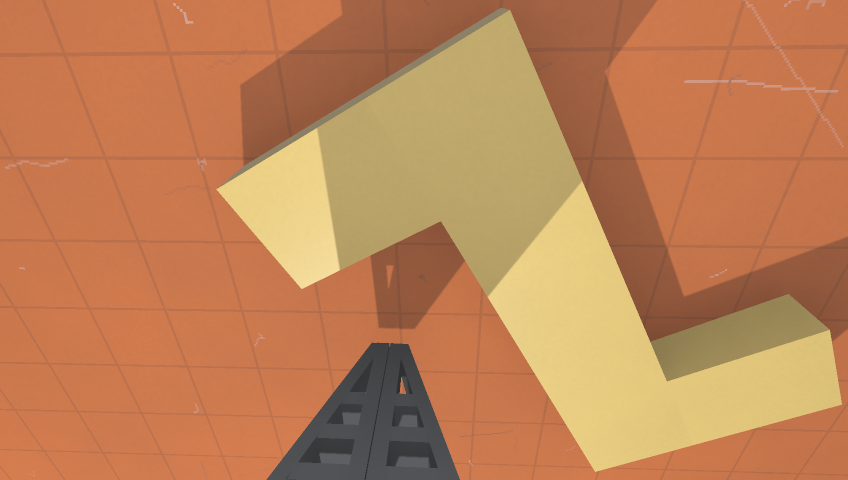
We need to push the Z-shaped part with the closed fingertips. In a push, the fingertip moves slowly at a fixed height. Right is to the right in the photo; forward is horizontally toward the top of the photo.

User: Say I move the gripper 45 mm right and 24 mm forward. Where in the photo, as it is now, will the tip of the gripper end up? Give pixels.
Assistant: [612, 266]

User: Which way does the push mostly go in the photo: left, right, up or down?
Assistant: right

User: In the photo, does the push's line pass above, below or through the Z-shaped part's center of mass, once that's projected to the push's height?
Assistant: Through it

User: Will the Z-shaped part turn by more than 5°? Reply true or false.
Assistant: false
